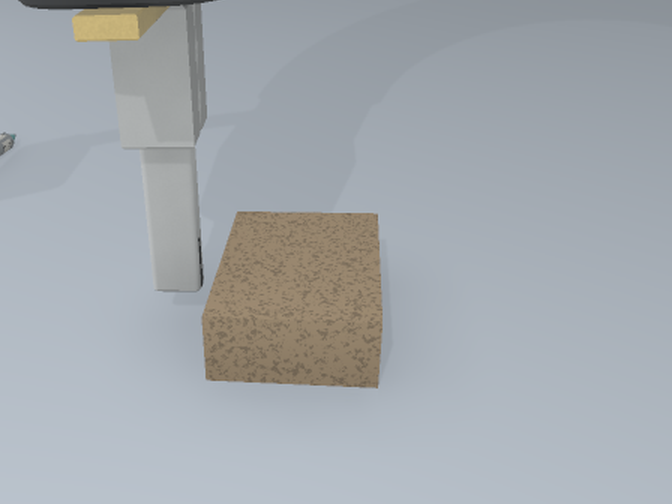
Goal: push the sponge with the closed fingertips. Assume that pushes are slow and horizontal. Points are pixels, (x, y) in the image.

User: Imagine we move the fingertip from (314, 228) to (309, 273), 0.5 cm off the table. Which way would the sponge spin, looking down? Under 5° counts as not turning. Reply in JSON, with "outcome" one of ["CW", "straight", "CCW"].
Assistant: {"outcome": "straight"}
